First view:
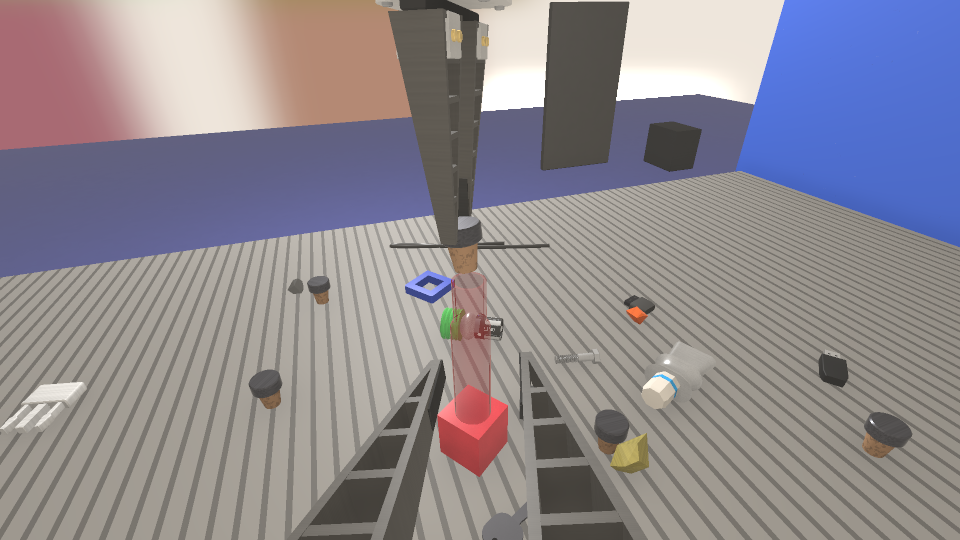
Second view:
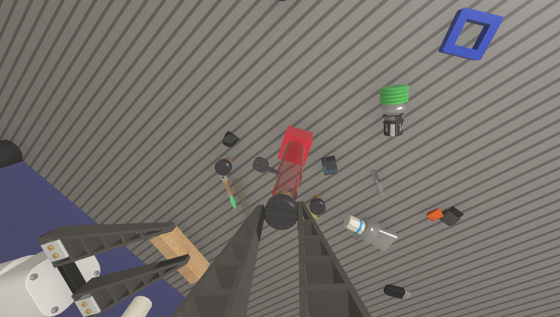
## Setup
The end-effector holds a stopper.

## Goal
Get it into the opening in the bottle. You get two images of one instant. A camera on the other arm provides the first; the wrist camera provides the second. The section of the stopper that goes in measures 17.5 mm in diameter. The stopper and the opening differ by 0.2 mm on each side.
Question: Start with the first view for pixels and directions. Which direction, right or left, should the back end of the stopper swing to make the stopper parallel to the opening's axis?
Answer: Right
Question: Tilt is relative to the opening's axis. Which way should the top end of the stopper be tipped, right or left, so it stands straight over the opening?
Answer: It should be tipped right.
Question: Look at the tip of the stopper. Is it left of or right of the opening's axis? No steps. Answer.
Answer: Left
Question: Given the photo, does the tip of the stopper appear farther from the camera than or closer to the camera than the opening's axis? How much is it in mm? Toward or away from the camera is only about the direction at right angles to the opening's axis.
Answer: 0.9 mm farther
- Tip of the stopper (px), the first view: (466, 268)
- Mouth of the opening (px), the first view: (468, 280)
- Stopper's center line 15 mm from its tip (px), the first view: (462, 245)
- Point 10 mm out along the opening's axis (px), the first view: (468, 266)
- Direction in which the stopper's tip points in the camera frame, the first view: [0.12, 0.90, 0.43]
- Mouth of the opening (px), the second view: (284, 194)
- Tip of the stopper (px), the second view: (283, 197)
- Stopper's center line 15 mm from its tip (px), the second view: (282, 206)
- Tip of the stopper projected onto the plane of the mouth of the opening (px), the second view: (284, 192)
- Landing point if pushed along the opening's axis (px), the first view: (466, 279)
